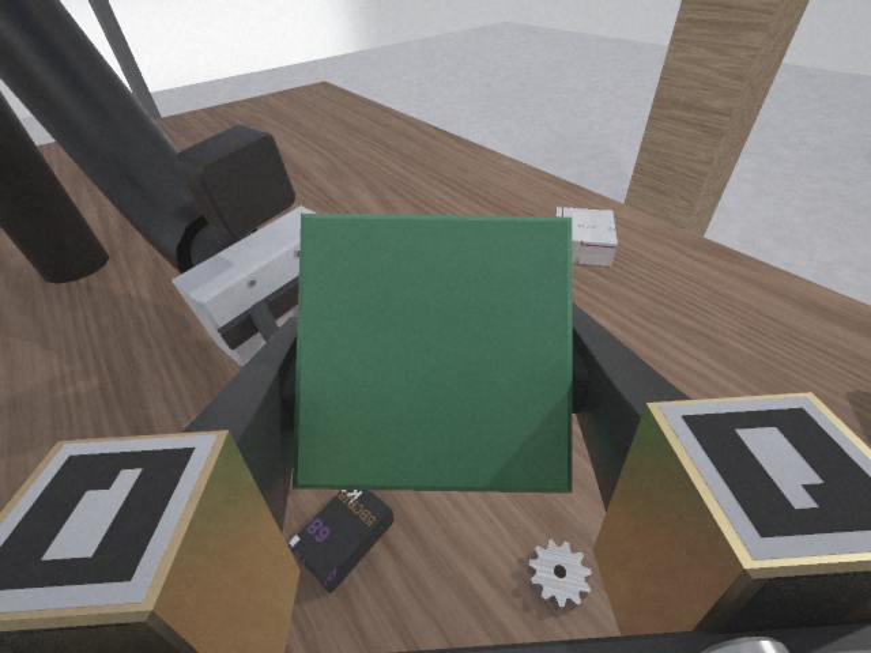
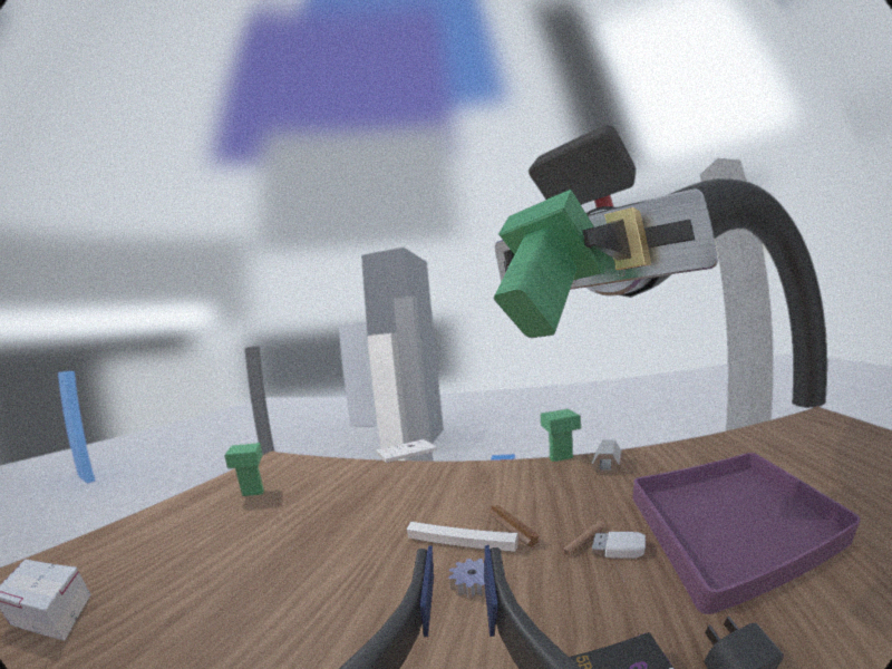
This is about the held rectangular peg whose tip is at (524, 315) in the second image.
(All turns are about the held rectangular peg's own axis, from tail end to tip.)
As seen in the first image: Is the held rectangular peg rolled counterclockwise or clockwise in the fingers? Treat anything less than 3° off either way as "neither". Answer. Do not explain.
clockwise
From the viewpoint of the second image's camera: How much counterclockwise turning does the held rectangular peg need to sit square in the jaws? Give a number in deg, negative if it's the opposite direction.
-4
